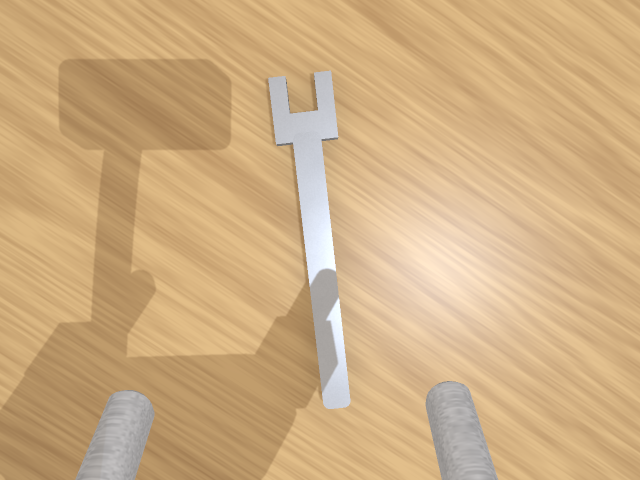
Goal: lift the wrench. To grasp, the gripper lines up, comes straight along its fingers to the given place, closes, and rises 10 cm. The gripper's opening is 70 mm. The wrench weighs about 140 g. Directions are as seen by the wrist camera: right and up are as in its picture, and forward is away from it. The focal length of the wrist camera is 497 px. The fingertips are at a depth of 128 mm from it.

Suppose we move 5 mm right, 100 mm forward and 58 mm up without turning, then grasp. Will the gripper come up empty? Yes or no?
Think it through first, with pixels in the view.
Open fingertips: (238, 205) and (390, 200)
Their height above the table: 8 mm
Way in: clear.
The fingers overlap it by 3 mm from their tips.
They meet a corner or a slope.
That's too steep for friction to hold.
Answer: Yes

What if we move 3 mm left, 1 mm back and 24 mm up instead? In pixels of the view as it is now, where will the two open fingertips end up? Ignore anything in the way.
(140, 311) and (413, 303)

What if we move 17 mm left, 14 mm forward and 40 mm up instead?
(111, 246) and (355, 239)

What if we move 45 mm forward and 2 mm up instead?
(196, 356) and (397, 351)
